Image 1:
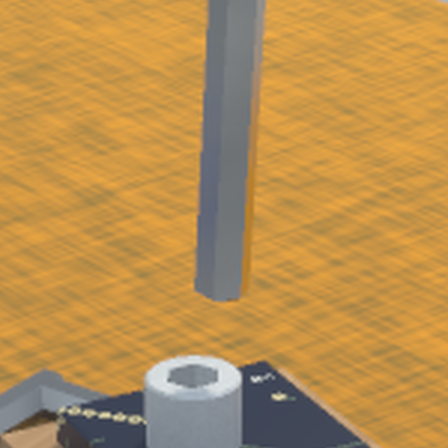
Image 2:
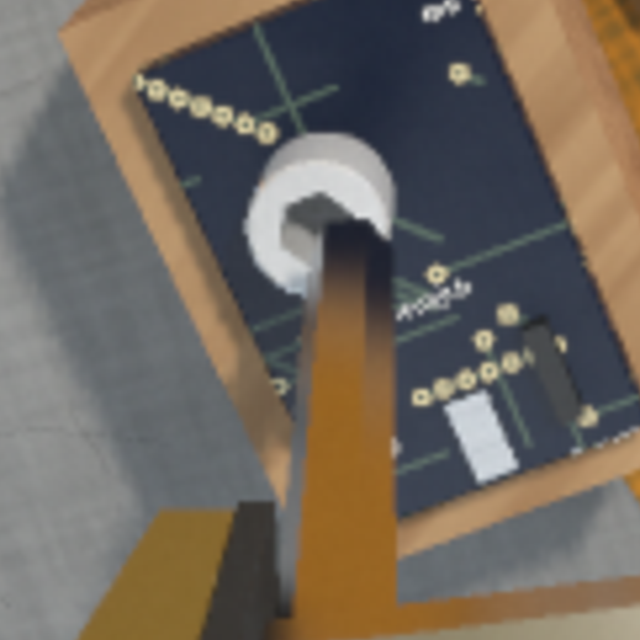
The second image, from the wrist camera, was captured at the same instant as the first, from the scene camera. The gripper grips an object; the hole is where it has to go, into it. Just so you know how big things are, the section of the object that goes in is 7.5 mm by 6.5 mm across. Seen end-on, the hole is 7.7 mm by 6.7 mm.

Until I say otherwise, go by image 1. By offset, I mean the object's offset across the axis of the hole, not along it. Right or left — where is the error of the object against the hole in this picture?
Right
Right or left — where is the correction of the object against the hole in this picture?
Left
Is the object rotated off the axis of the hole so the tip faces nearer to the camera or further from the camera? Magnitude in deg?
0 degrees
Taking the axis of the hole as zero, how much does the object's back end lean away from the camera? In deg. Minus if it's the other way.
0
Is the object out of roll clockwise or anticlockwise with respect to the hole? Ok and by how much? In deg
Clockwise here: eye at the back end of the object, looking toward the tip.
clockwise, 16 degrees
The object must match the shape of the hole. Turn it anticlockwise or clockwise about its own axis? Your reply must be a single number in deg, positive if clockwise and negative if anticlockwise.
-16
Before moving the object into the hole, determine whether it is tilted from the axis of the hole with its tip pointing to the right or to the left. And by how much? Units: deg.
left, 3 degrees
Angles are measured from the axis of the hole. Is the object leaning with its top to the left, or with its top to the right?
Top to the right
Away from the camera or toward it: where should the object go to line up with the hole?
Toward it
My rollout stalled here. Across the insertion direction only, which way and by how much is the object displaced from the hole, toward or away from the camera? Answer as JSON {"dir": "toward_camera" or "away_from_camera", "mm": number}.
{"dir": "away_from_camera", "mm": 1.9}
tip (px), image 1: [221, 292]
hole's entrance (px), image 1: [193, 375]
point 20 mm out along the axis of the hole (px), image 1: [190, 239]
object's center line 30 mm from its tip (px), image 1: [232, 81]
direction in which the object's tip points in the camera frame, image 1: [0.00, 0.89, 0.46]
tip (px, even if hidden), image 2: [351, 253]
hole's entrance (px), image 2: [317, 230]
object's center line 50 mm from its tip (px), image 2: [340, 495]
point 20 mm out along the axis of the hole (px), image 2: [296, 304]
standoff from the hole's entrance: 11.5 mm
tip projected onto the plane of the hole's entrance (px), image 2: [361, 214]
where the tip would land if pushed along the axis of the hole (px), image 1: [222, 369]
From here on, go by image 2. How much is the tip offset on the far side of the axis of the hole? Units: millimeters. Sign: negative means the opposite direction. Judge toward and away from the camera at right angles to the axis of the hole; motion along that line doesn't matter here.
-2.6
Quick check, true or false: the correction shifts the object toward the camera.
False
